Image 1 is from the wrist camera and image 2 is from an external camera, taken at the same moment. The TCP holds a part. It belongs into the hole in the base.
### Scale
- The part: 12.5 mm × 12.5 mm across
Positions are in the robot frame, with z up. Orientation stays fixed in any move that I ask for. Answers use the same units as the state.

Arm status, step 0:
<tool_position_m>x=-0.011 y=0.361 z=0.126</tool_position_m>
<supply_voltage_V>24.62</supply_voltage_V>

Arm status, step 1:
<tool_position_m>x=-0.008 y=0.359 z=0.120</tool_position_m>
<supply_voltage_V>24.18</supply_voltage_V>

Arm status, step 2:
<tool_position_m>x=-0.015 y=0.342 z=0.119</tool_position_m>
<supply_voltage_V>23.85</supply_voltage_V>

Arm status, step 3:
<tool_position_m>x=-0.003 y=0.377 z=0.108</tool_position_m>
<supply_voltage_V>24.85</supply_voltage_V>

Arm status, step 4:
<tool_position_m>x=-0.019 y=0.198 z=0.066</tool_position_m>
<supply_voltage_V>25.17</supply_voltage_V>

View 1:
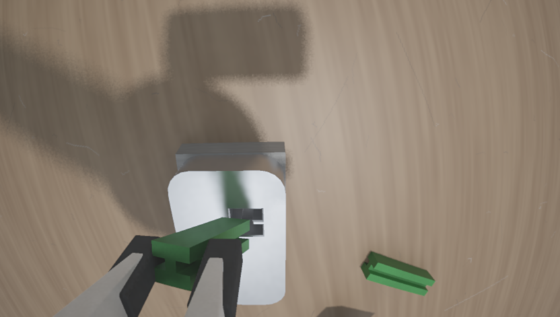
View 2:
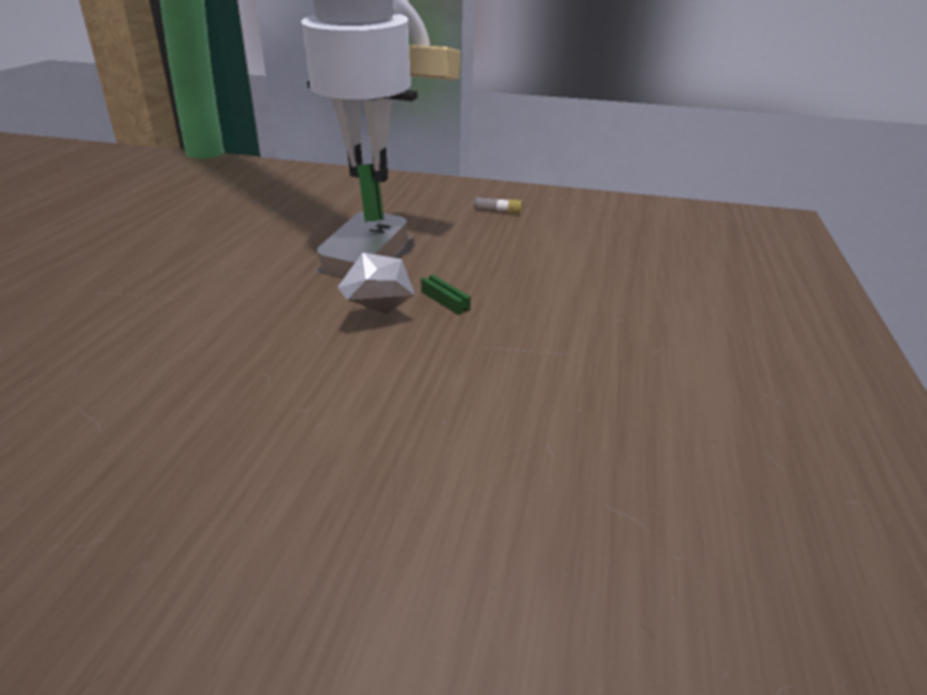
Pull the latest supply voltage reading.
25.17 V
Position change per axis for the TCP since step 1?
x=-0.011 y=-0.161 z=-0.054
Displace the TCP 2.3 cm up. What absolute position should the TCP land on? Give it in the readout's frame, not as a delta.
x=-0.019 y=0.198 z=0.089
